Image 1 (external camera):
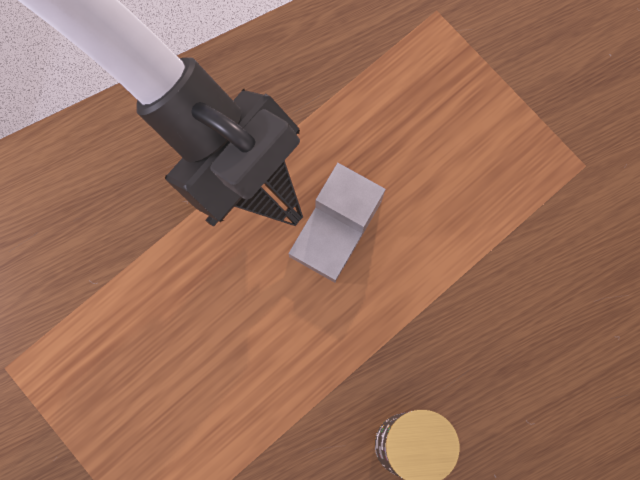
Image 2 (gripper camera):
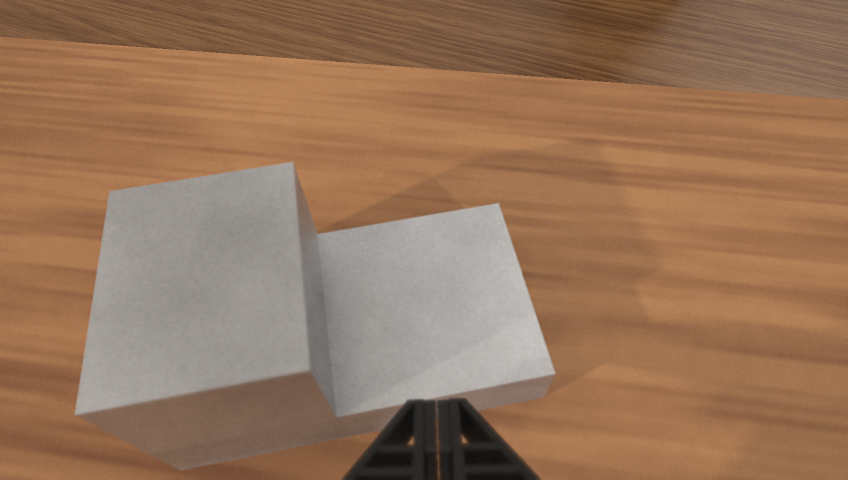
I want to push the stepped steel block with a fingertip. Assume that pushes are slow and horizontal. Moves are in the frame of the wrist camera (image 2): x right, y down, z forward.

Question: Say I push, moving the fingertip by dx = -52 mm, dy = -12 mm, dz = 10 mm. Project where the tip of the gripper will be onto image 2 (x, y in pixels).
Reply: [188, 341]

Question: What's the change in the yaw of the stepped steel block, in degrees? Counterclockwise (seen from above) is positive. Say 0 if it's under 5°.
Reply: -44

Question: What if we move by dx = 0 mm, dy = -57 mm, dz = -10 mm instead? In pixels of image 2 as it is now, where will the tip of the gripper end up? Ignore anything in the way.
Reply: [438, 101]

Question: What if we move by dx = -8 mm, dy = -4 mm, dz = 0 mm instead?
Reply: [397, 395]

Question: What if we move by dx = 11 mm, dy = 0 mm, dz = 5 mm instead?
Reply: [493, 406]
